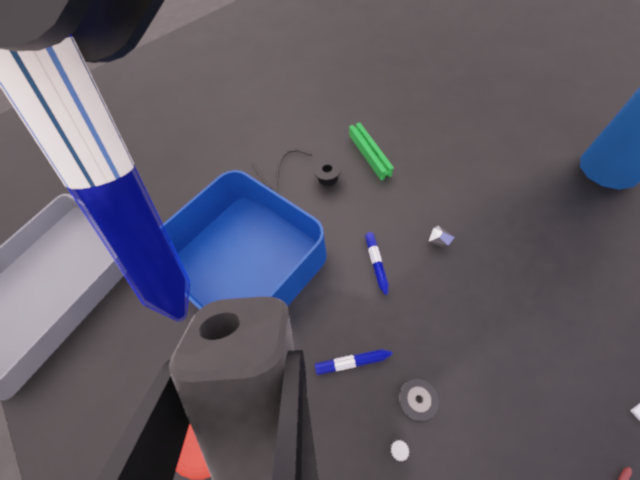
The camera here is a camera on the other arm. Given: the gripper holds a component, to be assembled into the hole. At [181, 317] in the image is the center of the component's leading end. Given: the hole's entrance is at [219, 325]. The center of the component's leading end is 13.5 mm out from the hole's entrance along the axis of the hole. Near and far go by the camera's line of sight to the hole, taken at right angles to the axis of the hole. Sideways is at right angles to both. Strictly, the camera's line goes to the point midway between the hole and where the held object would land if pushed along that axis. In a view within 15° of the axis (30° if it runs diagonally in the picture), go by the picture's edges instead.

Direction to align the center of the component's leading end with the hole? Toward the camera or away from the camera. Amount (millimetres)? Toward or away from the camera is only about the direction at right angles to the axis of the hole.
away, 9.9 mm

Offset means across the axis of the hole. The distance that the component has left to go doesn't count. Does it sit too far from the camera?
No.

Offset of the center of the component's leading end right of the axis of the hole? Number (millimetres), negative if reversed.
-8.2

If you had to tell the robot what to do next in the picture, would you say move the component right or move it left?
I'd say move it right.

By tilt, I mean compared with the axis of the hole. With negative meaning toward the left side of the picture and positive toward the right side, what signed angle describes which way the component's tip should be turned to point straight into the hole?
-6°

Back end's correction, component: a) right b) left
a

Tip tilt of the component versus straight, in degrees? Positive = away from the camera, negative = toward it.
+10°

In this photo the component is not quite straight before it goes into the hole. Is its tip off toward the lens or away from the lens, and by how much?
Away from the lens, 10°

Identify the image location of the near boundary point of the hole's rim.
[224, 337]

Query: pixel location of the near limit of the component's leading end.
[182, 320]

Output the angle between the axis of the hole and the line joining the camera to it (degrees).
53 degrees

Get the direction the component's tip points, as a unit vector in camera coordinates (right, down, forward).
[0.10, 0.79, 0.61]

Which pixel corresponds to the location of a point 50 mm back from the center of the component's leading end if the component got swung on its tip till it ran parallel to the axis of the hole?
[102, 83]

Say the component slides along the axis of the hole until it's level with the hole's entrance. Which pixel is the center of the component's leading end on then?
[195, 359]

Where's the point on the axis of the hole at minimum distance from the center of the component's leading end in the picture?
[208, 286]
